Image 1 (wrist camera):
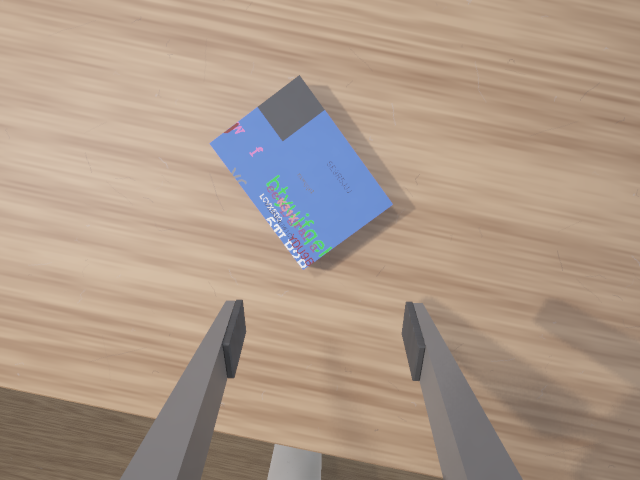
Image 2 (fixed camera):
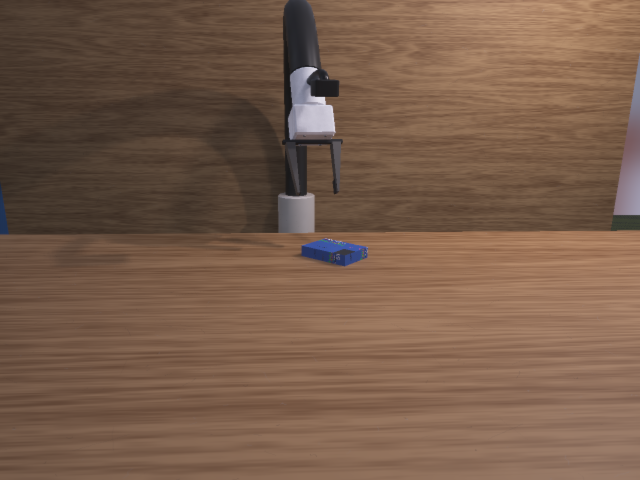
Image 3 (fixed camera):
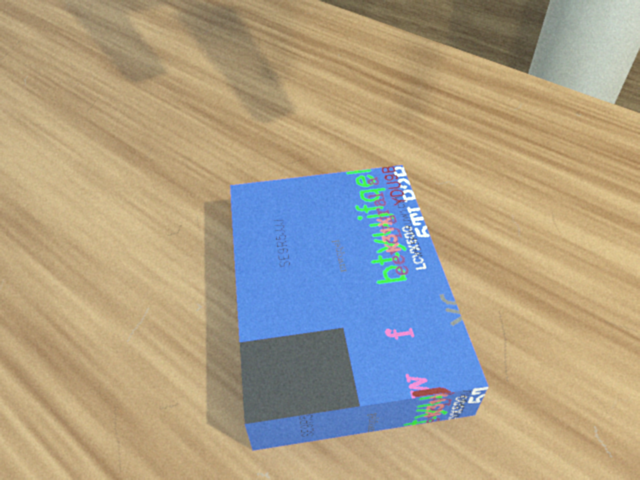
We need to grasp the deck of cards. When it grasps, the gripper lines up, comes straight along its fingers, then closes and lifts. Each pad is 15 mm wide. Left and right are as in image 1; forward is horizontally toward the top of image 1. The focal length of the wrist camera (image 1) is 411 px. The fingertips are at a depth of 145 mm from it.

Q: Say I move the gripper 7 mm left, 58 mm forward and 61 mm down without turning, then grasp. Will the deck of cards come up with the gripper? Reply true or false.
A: false

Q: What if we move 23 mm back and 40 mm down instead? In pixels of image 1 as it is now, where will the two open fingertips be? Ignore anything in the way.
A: (262, 342) and (385, 344)

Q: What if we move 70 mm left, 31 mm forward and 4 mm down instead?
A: (53, 228) and (207, 230)
